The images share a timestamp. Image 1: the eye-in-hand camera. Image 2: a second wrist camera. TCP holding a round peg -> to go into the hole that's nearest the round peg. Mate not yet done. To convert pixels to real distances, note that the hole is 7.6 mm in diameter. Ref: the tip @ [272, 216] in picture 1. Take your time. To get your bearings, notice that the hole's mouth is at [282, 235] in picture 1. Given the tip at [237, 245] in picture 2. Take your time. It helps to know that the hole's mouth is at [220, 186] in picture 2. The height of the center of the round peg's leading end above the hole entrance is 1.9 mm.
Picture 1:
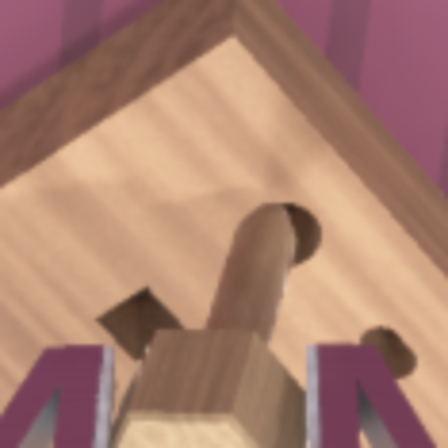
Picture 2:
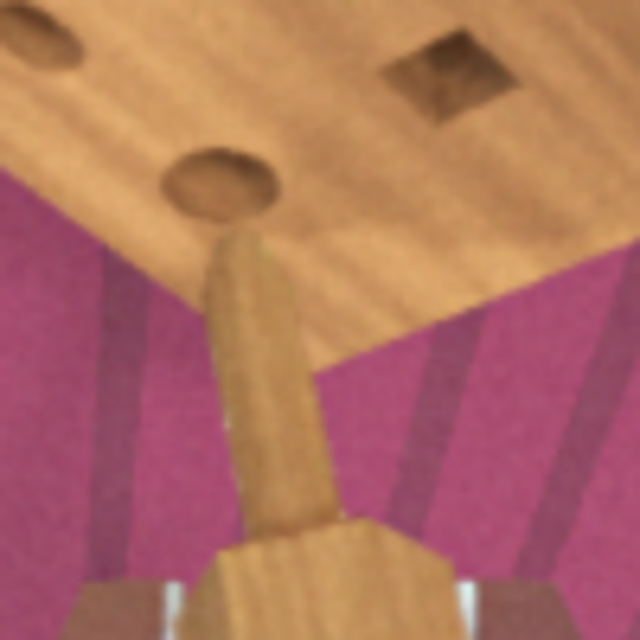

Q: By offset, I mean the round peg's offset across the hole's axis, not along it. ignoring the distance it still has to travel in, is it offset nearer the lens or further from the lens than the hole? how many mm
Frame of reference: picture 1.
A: nearer the lens, 3.6 mm

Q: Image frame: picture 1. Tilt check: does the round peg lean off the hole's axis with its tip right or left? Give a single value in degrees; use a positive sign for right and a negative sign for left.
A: 11
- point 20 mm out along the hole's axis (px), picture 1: [285, 379]
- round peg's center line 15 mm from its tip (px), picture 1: [241, 320]
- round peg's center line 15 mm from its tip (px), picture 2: [278, 442]
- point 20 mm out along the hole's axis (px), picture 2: [211, 458]
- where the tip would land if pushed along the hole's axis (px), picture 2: [237, 221]
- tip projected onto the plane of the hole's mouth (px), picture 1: [271, 203]

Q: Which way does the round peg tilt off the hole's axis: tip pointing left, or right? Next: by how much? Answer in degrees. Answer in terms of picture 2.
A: 11° left

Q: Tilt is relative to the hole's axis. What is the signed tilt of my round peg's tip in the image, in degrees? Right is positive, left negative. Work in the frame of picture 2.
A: -11°
